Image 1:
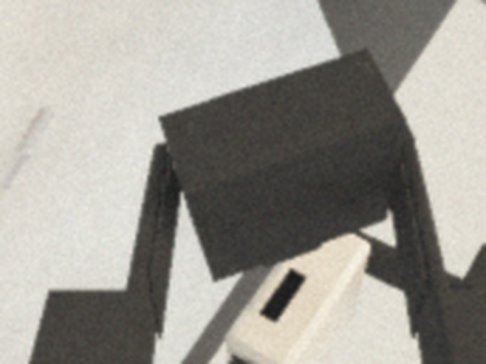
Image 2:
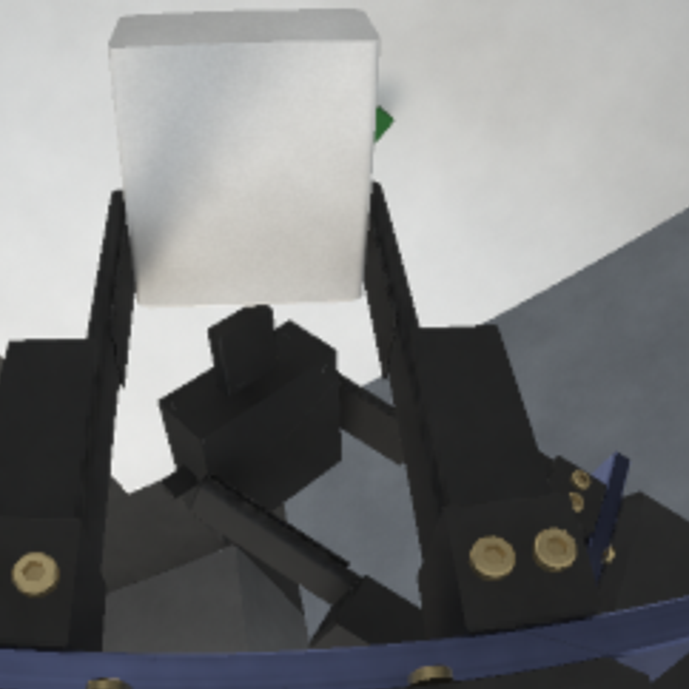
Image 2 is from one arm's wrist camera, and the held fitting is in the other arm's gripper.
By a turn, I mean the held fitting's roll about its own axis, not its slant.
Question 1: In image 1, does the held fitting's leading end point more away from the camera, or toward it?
Away
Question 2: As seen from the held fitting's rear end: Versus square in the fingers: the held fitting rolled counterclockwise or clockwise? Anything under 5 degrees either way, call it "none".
Counterclockwise
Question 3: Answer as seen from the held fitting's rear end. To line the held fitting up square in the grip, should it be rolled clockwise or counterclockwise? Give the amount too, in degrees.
Clockwise, 20 degrees
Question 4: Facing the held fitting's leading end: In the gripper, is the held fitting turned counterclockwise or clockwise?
Clockwise
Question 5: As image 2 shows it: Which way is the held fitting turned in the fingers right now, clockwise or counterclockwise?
Clockwise
